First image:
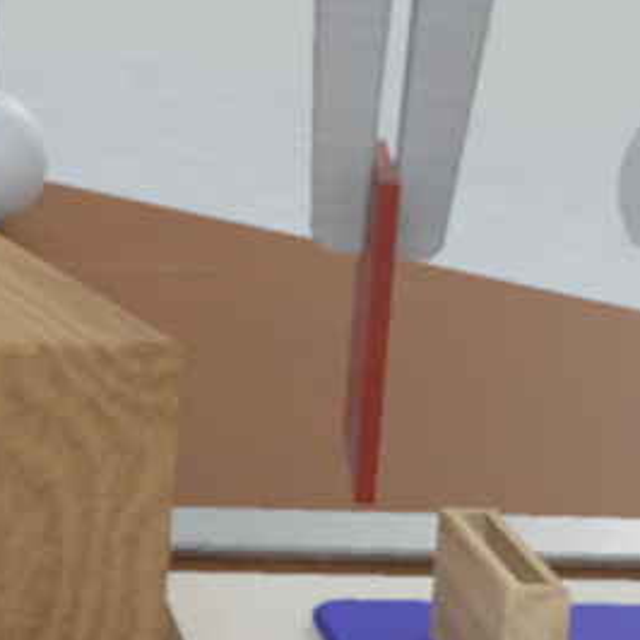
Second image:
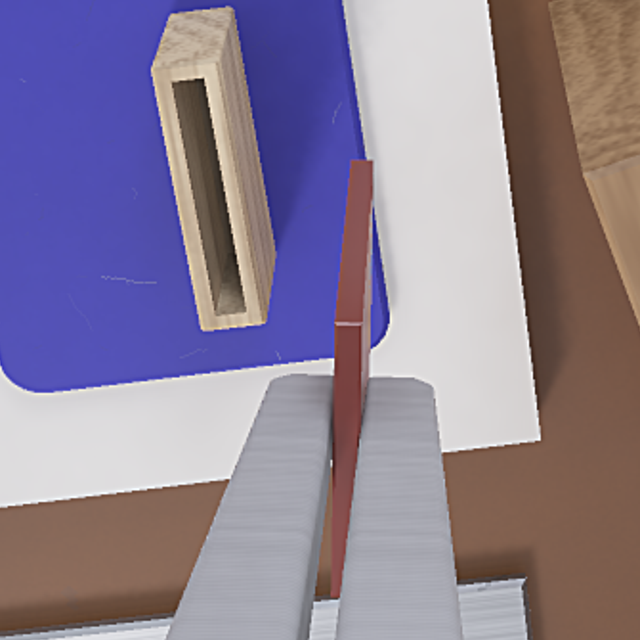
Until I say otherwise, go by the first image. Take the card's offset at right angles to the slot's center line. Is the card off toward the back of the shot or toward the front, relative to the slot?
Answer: Toward the back
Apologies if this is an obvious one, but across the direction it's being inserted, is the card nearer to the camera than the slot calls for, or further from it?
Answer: further
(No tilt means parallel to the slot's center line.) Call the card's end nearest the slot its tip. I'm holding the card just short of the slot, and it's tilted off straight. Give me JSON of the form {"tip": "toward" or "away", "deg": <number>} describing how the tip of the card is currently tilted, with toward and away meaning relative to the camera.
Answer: {"tip": "away", "deg": 3}
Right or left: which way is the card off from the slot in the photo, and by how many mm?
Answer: Left, 14.9 mm
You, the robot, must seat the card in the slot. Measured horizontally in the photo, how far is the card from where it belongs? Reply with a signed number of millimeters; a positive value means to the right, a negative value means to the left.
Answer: -14.9 mm
